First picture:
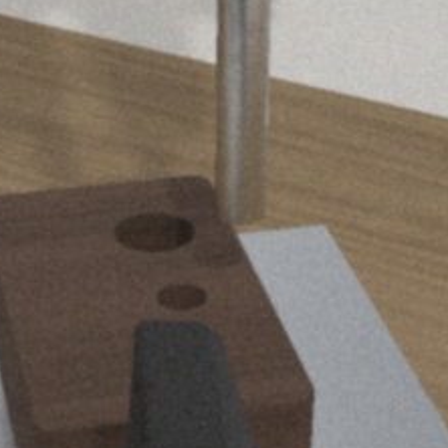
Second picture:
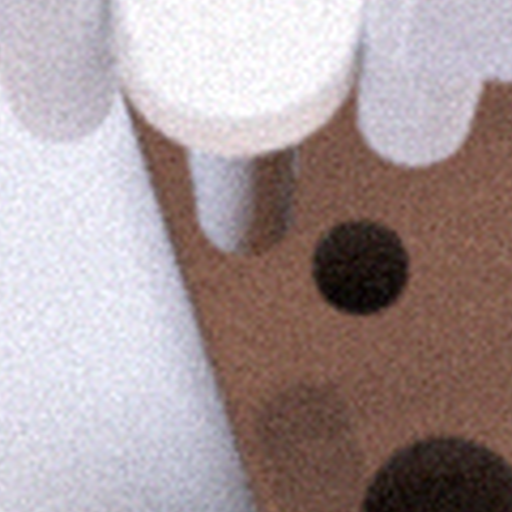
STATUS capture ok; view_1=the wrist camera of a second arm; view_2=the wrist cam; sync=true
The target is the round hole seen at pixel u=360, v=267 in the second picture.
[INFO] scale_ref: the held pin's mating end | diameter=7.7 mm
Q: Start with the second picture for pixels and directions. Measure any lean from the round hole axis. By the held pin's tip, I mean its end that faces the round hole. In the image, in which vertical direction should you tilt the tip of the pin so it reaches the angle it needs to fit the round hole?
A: Down

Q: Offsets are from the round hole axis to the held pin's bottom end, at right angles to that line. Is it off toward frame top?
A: Yes

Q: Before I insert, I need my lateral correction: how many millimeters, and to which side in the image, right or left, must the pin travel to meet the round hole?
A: 9.1 mm, right

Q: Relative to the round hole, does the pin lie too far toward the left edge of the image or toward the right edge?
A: It lies too far toward the left edge.
